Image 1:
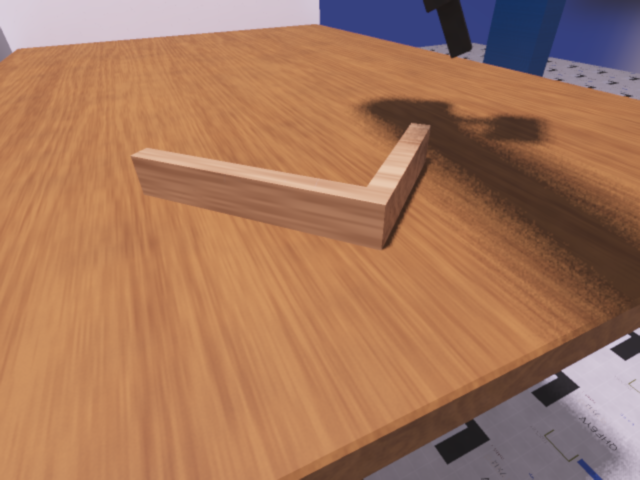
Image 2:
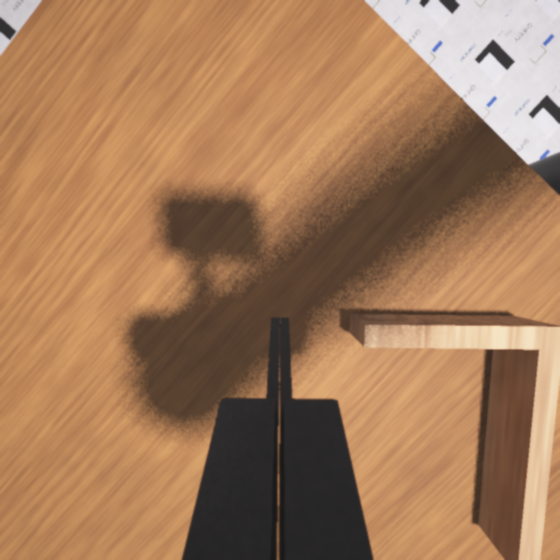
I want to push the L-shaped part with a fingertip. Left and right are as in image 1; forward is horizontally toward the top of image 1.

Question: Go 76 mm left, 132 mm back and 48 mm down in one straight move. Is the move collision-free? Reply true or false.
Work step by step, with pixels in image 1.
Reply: Path of the gripper's tip: (462, 54) to (380, 197)
Height above the table: 68 mm to 19 mm
After 120 mm, a finger hits the L-shaped part at (397, 153).
Answer: false
